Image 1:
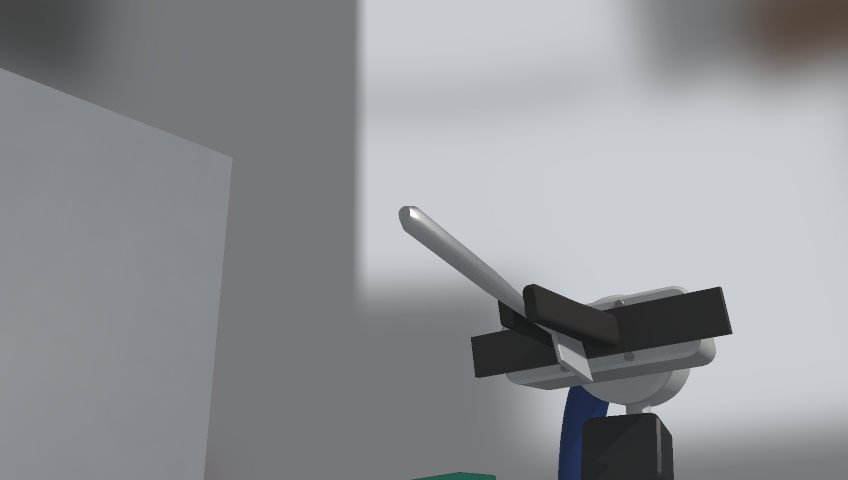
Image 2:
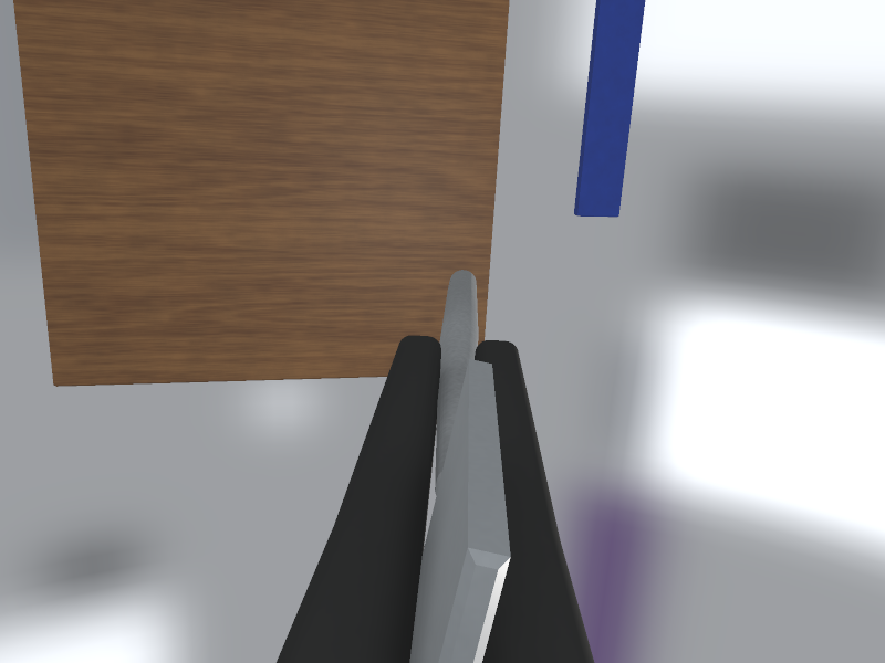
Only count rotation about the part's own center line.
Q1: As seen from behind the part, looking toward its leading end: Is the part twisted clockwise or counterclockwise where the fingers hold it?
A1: Clockwise

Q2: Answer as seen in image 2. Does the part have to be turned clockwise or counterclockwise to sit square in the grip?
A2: Counterclockwise
